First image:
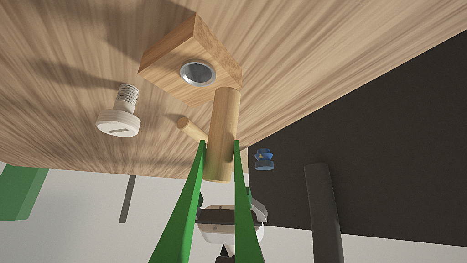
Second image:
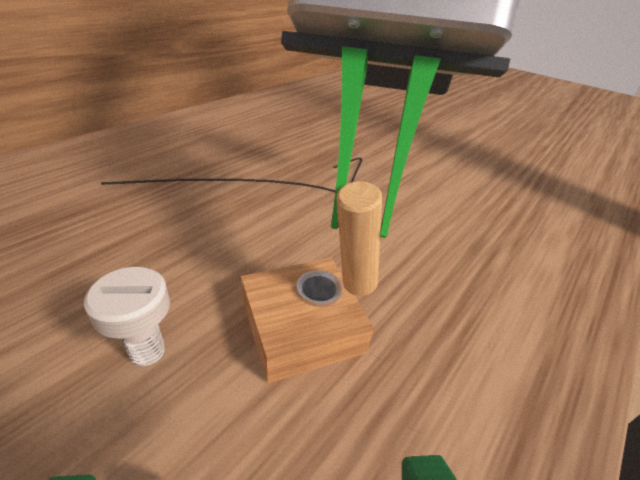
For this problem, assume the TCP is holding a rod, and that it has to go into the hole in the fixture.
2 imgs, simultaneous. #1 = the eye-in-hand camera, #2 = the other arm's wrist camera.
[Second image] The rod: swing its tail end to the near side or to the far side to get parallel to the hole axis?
far side
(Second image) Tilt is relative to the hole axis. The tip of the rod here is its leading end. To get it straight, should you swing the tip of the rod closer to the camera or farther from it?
closer
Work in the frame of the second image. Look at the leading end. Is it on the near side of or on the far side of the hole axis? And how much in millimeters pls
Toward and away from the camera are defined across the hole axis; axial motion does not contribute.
near side, 5 mm
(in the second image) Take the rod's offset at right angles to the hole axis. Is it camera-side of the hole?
Yes.
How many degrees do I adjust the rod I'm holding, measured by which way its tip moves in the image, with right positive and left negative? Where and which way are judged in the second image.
-7°
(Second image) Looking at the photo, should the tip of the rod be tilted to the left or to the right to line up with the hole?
To the left.
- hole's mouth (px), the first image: (198, 75)
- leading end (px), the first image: (228, 91)
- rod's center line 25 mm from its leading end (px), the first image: (224, 121)
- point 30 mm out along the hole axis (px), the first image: (194, 106)
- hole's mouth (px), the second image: (319, 285)
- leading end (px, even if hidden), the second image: (360, 282)
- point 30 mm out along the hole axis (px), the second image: (323, 249)
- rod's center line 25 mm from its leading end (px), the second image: (359, 256)
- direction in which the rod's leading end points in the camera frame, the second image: [0.09, 0.66, 0.75]
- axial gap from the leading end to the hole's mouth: 13 mm
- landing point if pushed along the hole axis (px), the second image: (357, 297)
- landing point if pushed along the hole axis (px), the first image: (228, 78)
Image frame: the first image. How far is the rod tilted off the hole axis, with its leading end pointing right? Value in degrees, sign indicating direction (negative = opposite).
5
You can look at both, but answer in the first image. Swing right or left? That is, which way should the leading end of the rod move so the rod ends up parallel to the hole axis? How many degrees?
left, 5 deg
